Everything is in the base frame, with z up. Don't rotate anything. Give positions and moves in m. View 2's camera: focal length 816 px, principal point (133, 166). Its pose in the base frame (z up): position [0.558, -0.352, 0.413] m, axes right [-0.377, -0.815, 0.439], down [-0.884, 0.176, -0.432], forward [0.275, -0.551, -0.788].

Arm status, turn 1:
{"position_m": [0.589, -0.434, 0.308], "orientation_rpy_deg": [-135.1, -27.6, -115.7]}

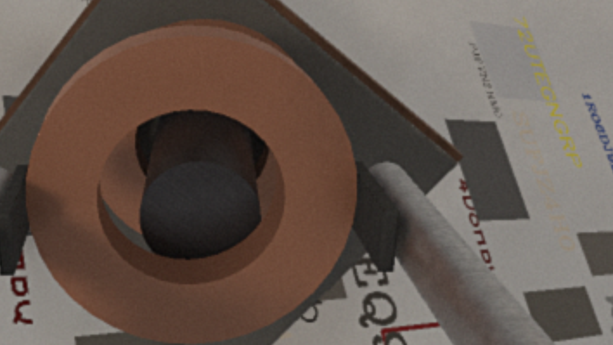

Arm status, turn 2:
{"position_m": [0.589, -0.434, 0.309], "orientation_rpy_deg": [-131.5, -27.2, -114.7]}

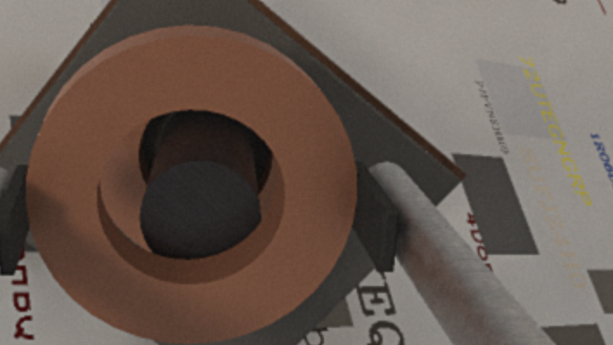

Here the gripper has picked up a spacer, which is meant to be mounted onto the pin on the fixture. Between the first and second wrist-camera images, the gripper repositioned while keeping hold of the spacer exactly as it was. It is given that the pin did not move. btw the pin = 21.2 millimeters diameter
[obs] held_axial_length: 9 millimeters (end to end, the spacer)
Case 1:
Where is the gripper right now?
[0.589, -0.434, 0.309]
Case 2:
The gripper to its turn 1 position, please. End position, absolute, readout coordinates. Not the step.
[0.589, -0.434, 0.308]
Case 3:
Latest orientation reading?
[-131.5, -27.2, -114.7]
